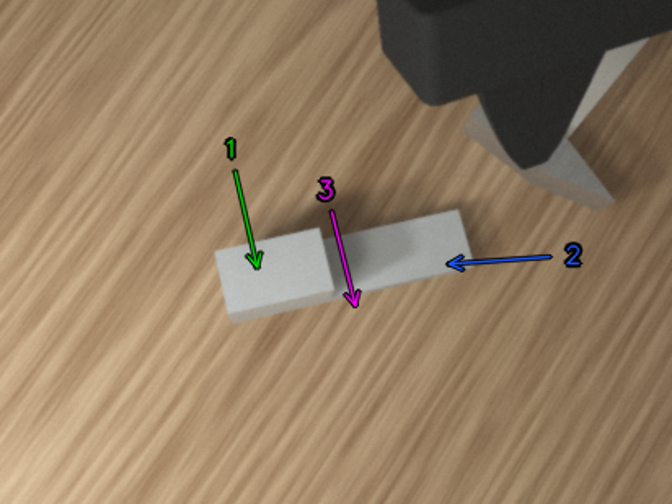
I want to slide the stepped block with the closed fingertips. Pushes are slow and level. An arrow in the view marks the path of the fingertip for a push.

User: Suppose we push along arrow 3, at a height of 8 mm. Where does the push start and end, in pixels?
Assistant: From [331, 211] to [355, 305]

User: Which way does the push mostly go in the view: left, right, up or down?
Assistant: down

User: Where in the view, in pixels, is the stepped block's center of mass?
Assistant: [310, 271]

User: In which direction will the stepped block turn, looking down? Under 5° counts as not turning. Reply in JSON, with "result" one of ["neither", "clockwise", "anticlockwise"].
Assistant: {"result": "clockwise"}
